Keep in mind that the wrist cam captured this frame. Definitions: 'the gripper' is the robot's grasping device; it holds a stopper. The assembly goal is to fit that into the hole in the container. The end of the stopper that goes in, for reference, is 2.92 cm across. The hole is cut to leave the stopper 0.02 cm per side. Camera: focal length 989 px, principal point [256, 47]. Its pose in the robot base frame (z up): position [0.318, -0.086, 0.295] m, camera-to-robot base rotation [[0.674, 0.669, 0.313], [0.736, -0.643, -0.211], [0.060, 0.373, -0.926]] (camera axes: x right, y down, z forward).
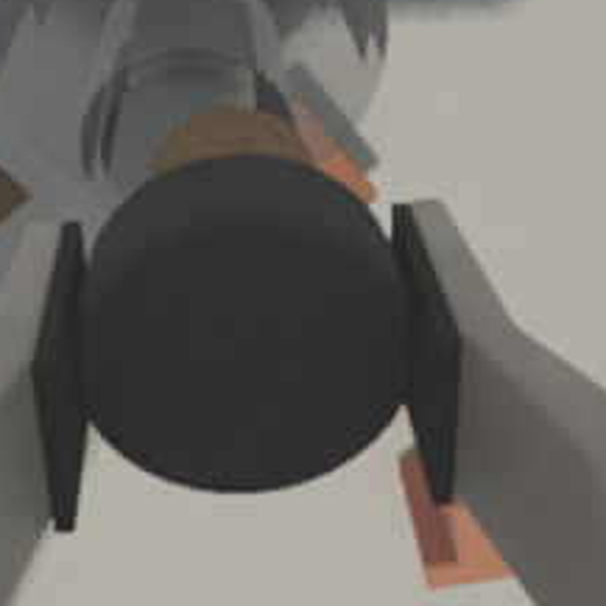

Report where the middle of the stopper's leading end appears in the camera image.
[232, 181]

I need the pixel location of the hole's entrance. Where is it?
[189, 147]

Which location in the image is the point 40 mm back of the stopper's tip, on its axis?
[245, 346]

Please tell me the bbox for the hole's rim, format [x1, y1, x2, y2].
[100, 66, 276, 223]

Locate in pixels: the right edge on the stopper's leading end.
[315, 178]

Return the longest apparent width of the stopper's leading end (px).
166 px

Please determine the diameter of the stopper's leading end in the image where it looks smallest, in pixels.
144 px

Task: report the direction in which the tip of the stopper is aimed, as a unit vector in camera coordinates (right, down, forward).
[-0.06, -0.37, 0.93]

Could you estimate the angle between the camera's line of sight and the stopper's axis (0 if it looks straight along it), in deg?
29.7°

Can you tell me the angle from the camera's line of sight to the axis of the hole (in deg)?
27.7°

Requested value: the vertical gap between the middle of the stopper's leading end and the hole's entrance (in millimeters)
10.5 mm

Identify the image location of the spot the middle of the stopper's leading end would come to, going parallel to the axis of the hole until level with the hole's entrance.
[230, 150]

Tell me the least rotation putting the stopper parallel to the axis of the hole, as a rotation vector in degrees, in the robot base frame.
[0, 0, 0]

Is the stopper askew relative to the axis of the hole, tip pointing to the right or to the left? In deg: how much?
0.0°

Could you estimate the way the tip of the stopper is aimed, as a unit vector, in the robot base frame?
[0.00, 0.00, -1.00]

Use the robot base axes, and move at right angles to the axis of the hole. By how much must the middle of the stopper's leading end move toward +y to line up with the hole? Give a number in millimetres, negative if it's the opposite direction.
-4.6

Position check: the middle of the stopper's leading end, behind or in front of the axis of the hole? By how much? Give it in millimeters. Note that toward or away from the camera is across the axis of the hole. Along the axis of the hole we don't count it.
behind, 0.8 mm

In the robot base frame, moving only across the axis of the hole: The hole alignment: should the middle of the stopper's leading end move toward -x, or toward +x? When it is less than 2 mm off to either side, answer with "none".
-x

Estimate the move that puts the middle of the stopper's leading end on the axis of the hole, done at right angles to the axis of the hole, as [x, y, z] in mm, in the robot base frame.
[-5.2, -4.6, 0.0]
